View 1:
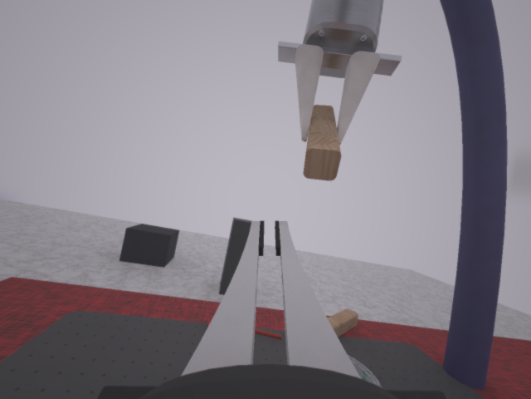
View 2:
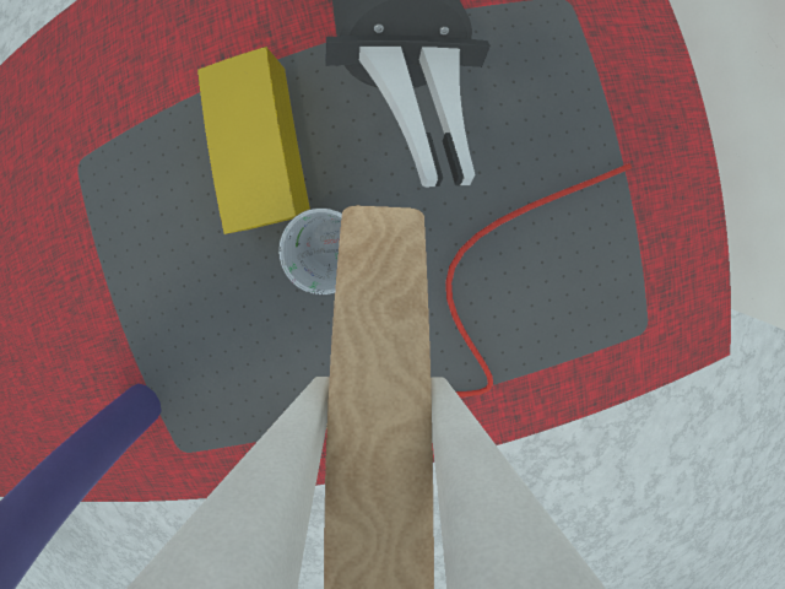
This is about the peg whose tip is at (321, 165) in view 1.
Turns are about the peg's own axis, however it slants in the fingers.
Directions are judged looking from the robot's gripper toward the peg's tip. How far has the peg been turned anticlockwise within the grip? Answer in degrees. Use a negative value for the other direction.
-5

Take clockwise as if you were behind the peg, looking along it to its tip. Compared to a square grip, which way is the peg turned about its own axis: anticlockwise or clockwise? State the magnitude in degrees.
clockwise, 5°
